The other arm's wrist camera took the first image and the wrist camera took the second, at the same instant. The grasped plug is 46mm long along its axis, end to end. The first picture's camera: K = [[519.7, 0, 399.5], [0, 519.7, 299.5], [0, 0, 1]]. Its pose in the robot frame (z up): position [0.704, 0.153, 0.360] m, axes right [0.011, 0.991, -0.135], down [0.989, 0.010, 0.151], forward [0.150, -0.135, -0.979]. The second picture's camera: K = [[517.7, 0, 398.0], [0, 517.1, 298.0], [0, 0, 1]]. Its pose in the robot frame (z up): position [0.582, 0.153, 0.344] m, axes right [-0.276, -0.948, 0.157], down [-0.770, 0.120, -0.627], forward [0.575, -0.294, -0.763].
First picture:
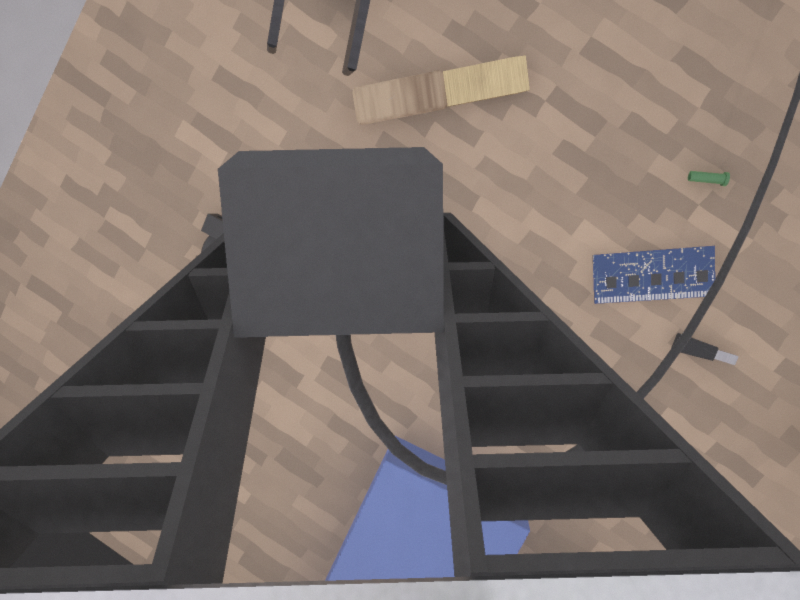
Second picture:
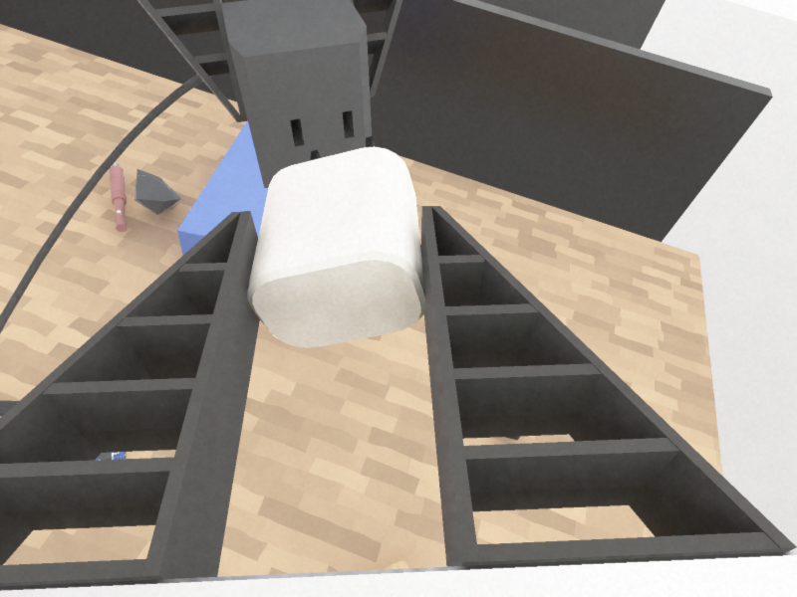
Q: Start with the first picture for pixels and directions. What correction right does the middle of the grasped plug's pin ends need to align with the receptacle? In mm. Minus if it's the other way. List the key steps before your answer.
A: Tip at (310, 62), receptacle at (331, 155)
Gap along the axis ≈ 14.7 mm
Pushed straight in, it lands at (315, 155)
Its miss has a component of 15.7 px left
Scale that way ≈ 5.9 px/mm
Offset = 15.7 / 5.9 = 2.7 mm
=> 2.7

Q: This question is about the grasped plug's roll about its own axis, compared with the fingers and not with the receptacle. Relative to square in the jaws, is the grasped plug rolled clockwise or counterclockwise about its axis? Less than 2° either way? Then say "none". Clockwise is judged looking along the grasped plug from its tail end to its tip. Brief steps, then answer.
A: Across its tip, its midline runs from (266, 49) to (352, 74)
Square in the fingers, that would run from (267, 51) to (353, 73)
So it's rolled about 14° counterclockwise
=> Counterclockwise

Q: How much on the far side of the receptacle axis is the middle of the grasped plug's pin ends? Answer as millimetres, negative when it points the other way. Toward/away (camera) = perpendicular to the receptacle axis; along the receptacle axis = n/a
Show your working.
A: The first picture: tip at (310, 62), receptacle at (331, 155)
The second picture: tip at (345, 154), receptacle at (323, 128)
Let g be the gap along the axis, d the offset away from the first picture's camera, and s the offset to the right in the first picture
s ≈ -2.7 mm
In the first picture it looks 14.7 mm out along the axis: 1.0 g - 0.04 d = 14.7
In the second picture it looks 6.9 mm out along the axis: 0.51 g + 0.85 d - 0.08 s = 6.9
Solving: g = 14.7 mm, d = -0.9 mm
=> -0.9

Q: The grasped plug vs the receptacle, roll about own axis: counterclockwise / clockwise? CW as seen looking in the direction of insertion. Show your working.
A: Across its tip, its midline runs from (266, 49) to (352, 74)
Matched to the receptacle, that would run from (267, 51) to (353, 73)
So it's rolled about 14° counterclockwise
=> Counterclockwise

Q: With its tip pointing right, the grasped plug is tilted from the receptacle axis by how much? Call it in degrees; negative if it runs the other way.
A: -14

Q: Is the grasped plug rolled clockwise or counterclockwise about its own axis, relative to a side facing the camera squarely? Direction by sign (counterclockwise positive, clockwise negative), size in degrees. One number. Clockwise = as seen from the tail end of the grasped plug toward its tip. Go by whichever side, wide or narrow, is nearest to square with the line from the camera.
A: 3
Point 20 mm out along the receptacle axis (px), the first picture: (325, 28)
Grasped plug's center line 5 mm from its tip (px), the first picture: (316, 29)
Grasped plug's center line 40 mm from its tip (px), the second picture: (339, 283)
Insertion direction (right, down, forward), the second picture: [-0.29, -0.72, 0.63]
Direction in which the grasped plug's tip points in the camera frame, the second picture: [-0.04, -0.75, 0.66]
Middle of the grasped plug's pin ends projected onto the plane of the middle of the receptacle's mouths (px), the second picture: (332, 122)
